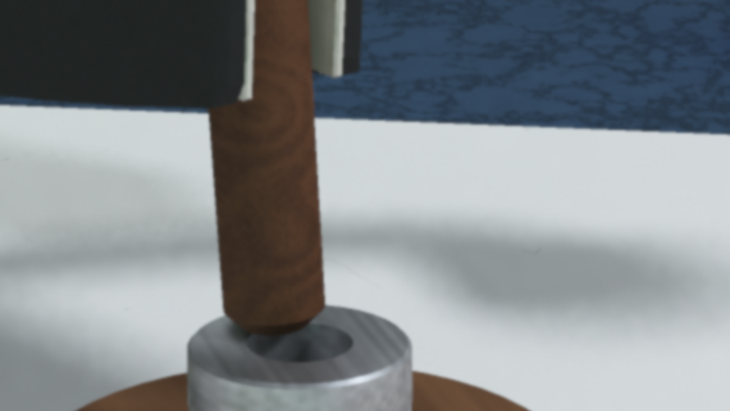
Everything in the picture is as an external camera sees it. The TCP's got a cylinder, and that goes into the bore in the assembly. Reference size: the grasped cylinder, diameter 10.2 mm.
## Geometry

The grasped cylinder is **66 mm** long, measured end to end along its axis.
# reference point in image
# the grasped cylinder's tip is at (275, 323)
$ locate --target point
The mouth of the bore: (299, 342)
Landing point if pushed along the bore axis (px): (275, 326)
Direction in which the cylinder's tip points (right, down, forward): [0.03, 0.92, 0.39]
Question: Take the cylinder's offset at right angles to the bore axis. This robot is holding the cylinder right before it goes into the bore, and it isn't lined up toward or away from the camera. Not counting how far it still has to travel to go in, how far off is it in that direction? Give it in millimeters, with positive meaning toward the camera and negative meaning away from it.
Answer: -4.4 mm
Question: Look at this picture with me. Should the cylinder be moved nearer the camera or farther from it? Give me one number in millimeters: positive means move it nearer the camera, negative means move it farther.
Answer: +4.4 mm
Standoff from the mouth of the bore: 0.3 mm
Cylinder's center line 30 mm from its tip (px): (256, 30)
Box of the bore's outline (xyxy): [246, 323, 352, 362]
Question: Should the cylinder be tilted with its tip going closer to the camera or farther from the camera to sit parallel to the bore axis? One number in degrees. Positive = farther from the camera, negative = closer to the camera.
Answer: -1
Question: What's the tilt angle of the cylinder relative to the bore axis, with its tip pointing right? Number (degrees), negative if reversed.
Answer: 3
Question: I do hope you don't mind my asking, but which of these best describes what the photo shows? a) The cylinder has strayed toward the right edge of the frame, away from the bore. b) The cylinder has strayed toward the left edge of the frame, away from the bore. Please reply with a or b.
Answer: b
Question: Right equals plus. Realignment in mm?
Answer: 2.4 mm
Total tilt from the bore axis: 3°
